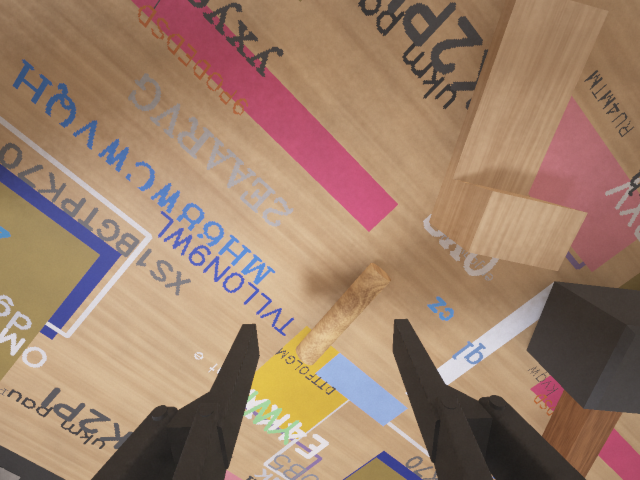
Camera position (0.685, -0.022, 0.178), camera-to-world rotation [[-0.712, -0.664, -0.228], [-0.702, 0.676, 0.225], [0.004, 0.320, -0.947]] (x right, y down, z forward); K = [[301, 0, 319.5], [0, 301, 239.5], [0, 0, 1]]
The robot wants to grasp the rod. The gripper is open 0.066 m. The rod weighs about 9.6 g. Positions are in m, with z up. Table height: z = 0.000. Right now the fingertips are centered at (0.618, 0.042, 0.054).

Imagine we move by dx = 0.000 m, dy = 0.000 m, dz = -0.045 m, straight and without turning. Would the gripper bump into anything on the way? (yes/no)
yes
